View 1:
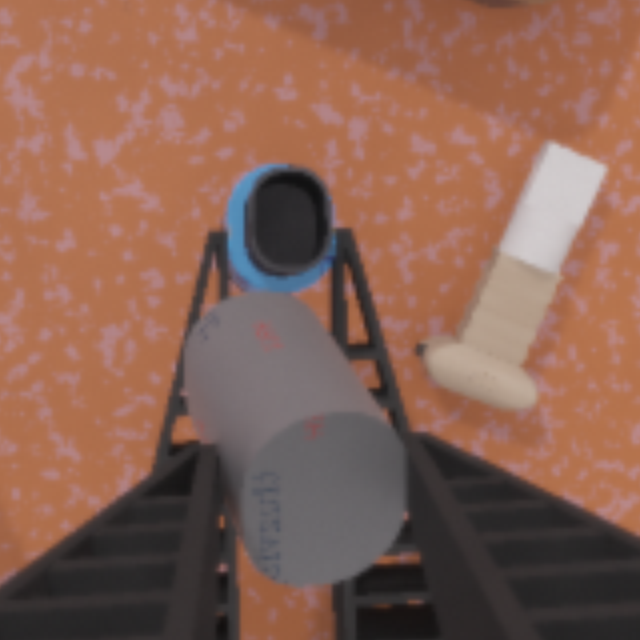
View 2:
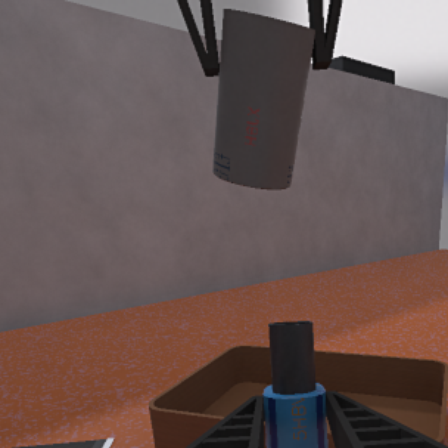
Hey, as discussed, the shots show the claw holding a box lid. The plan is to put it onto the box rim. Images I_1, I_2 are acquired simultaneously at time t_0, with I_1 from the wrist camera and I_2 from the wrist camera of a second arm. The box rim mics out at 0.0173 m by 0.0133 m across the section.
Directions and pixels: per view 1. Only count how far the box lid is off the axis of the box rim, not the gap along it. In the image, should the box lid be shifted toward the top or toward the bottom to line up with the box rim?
Toward the top

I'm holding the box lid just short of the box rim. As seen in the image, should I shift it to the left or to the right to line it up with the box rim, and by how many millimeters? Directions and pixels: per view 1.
To the right, 7.5 mm

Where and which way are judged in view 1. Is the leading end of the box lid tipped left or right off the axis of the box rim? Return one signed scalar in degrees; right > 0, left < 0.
-12

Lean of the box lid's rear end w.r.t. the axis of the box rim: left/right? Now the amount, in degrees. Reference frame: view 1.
Right, 12°

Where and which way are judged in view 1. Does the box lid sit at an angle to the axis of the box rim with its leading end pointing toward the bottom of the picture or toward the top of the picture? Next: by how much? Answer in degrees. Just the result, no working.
Up, 26°

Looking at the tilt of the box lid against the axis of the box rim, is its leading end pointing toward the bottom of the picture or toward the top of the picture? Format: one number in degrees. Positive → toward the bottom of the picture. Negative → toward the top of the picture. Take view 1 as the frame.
-26

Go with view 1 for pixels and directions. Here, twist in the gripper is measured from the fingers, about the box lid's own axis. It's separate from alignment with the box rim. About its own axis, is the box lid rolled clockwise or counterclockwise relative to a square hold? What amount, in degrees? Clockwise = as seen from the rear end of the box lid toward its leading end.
Clockwise, 2°

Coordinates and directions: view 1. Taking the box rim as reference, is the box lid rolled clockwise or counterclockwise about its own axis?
Counterclockwise

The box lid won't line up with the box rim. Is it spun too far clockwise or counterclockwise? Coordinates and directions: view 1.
It's spun 3° too far counterclockwise.

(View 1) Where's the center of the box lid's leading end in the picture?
(255, 369)

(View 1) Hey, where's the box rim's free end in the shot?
(290, 219)

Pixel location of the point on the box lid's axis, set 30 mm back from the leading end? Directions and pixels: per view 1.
(323, 497)

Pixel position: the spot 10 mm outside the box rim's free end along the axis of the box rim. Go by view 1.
(295, 214)

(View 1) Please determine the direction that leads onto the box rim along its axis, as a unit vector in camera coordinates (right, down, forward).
[-0.13, -0.03, 0.99]

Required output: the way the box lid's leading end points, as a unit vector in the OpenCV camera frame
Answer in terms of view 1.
[-0.32, -0.46, 0.83]

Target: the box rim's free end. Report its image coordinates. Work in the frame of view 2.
(290, 323)

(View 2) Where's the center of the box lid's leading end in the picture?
(252, 176)

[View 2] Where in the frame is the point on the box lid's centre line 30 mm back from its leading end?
(269, 26)

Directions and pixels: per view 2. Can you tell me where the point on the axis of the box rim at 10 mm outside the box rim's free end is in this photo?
(288, 289)

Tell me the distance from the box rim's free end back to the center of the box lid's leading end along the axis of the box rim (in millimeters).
37.2 mm

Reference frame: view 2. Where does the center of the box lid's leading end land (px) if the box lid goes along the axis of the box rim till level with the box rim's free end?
(261, 329)

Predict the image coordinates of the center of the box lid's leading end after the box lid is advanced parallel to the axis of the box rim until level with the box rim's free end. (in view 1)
(244, 359)
